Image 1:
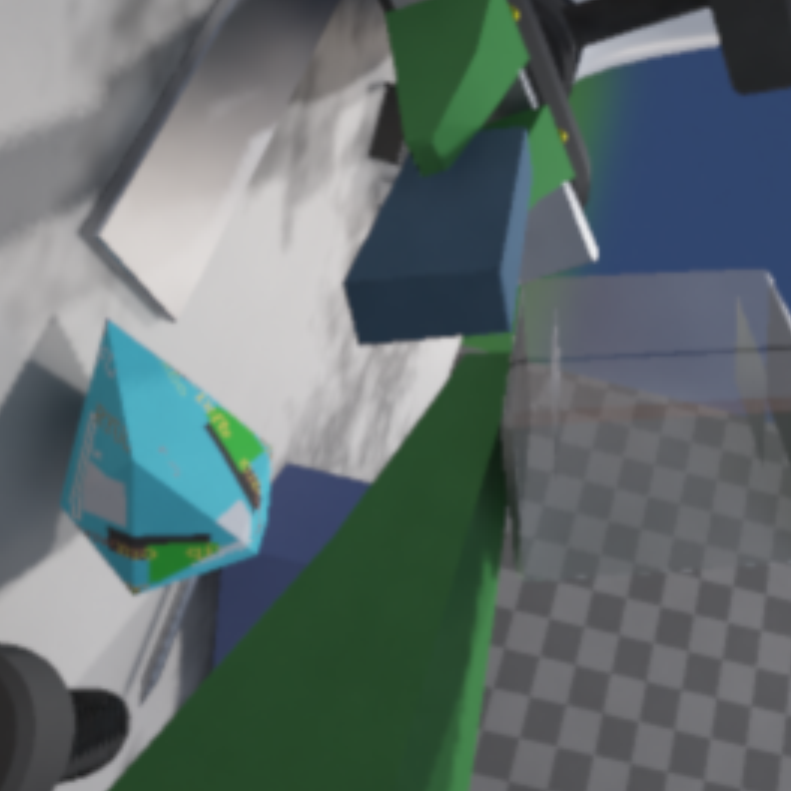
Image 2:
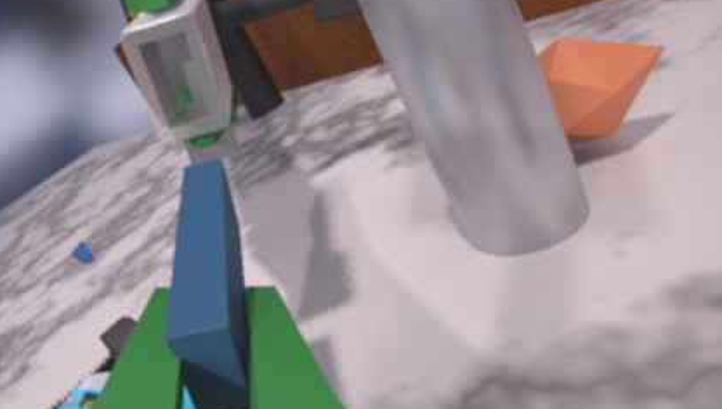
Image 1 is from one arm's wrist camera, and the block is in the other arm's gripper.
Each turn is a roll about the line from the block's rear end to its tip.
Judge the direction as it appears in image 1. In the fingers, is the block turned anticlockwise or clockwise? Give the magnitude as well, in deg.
14° clockwise

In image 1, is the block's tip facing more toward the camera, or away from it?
Toward
